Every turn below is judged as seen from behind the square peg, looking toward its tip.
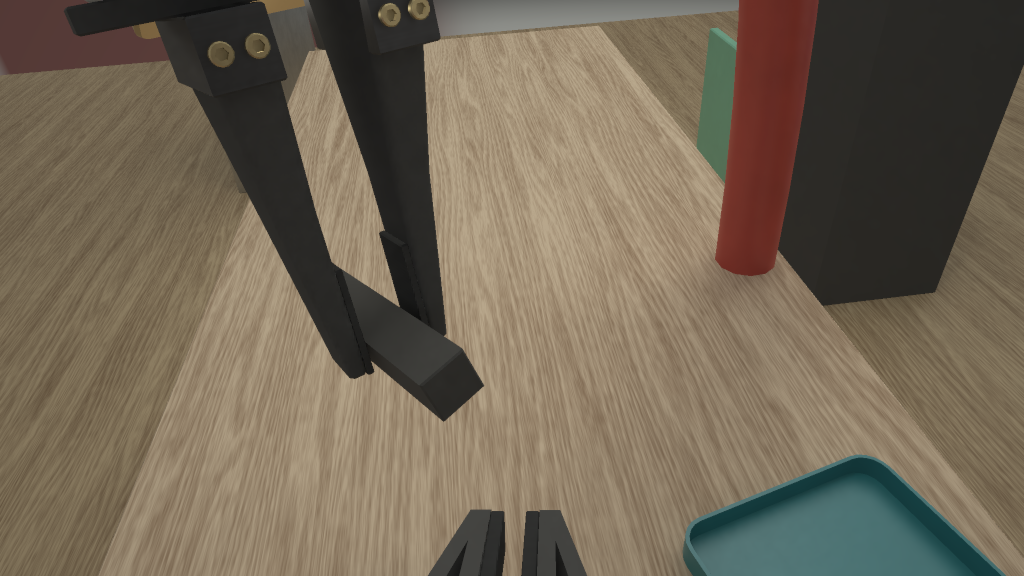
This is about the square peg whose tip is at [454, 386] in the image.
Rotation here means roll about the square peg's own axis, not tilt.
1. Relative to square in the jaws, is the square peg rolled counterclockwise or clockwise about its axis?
Clockwise

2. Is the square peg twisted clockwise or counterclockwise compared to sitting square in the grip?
Clockwise
